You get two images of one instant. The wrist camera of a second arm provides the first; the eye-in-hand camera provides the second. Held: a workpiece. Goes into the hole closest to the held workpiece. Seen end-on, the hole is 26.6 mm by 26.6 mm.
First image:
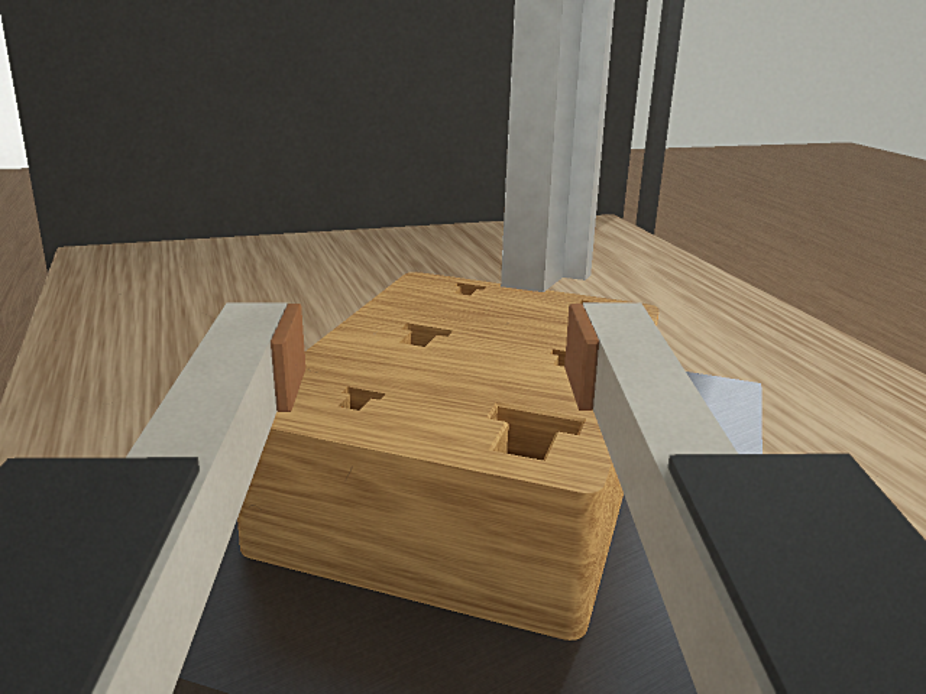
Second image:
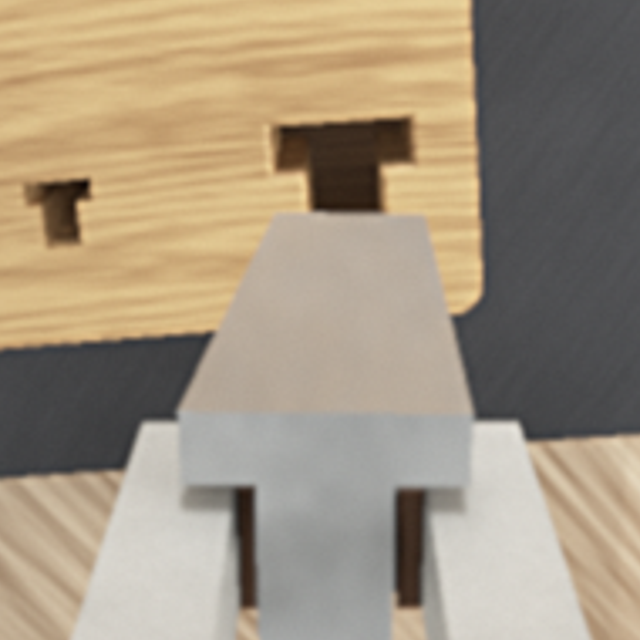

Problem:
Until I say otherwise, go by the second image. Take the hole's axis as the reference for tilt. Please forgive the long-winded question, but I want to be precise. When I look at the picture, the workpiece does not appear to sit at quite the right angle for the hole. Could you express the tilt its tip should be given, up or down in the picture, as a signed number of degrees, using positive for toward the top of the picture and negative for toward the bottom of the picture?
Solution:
+4.5°

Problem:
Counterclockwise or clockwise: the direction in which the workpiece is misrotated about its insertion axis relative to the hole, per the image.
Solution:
clockwise

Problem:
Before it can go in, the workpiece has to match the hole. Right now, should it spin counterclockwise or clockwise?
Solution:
counterclockwise

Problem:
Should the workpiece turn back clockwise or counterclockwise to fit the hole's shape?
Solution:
counterclockwise

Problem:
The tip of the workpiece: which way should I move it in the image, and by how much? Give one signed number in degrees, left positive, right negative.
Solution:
1.7°

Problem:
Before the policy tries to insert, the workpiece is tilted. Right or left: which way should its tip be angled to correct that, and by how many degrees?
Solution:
Left, 1.7 degrees

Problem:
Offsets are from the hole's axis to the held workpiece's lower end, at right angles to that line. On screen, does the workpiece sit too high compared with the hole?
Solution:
No

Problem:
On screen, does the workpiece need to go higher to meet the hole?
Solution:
Yes

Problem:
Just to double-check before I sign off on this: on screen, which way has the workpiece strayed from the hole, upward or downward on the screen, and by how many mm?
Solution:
Downward, 5.5 mm
